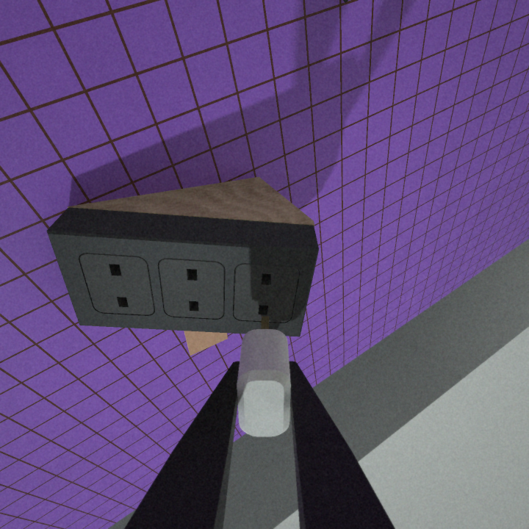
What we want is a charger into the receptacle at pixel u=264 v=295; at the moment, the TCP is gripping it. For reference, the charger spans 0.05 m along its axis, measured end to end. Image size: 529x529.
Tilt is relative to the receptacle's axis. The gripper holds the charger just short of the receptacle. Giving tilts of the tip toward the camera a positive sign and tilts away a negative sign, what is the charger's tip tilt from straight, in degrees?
-13.2°

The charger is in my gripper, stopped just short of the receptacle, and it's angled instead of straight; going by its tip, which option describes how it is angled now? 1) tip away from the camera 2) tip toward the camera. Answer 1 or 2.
1

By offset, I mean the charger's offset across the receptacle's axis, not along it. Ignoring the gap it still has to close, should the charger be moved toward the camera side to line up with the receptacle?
Yes

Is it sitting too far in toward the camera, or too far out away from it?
Too far out away from it

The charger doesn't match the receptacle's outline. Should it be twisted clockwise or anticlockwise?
clockwise

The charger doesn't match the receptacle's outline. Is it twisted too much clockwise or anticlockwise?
anticlockwise
